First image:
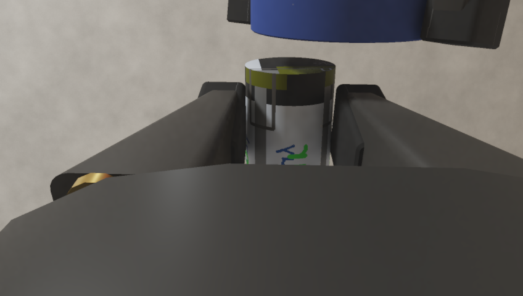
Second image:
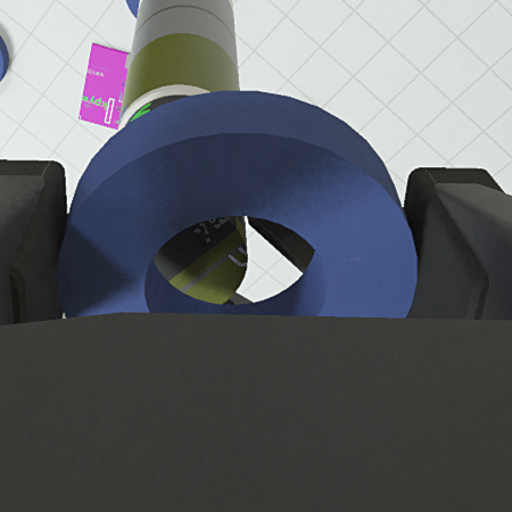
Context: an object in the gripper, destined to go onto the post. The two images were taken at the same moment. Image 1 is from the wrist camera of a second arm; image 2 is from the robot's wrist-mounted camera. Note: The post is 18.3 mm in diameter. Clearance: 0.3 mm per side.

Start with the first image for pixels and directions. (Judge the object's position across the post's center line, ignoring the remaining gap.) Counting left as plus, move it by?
10 mm
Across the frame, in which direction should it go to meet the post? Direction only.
left
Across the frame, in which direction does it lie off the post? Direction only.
right
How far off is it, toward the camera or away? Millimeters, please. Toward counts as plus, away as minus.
-3 mm
